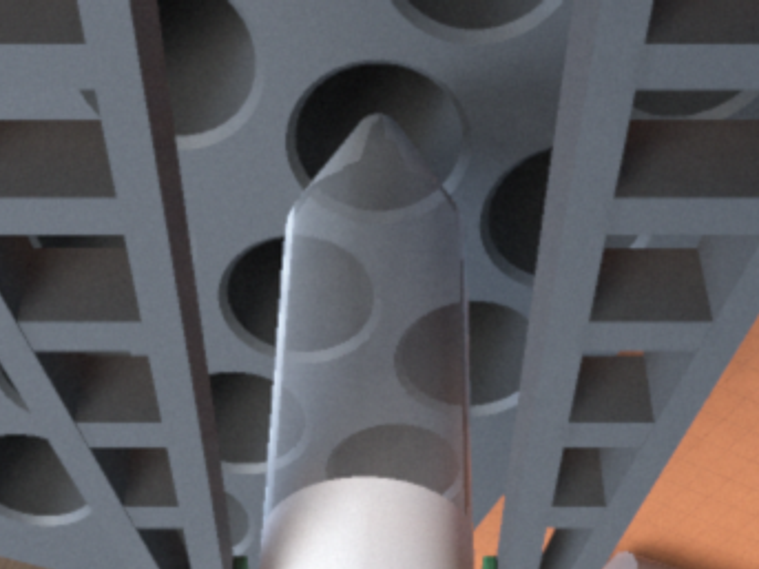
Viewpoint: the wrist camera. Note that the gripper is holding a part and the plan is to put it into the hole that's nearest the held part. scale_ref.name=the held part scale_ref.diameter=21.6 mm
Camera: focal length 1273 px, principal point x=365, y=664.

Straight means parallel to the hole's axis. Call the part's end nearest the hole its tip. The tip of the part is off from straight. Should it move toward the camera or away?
away
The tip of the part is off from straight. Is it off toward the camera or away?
toward
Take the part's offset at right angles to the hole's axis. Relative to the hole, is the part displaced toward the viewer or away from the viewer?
Toward the viewer
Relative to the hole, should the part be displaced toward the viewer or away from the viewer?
Away from the viewer
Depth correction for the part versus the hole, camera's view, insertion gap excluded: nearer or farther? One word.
farther
